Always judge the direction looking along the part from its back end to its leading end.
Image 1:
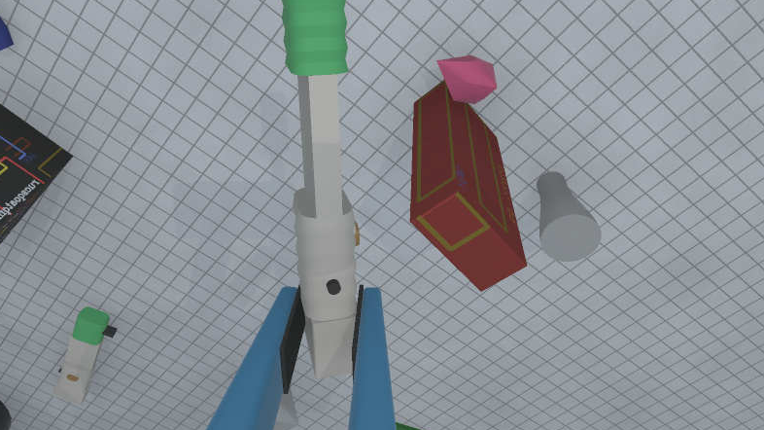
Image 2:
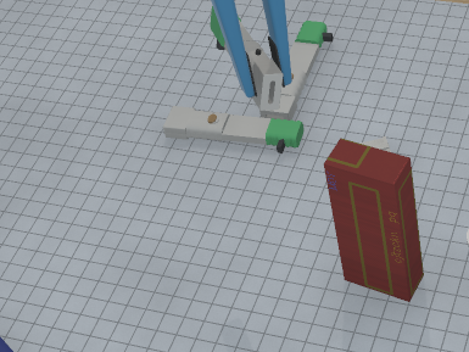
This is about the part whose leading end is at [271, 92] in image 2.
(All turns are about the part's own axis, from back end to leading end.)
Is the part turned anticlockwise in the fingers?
Yes
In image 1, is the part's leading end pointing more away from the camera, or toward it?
Away
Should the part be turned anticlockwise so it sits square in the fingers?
No
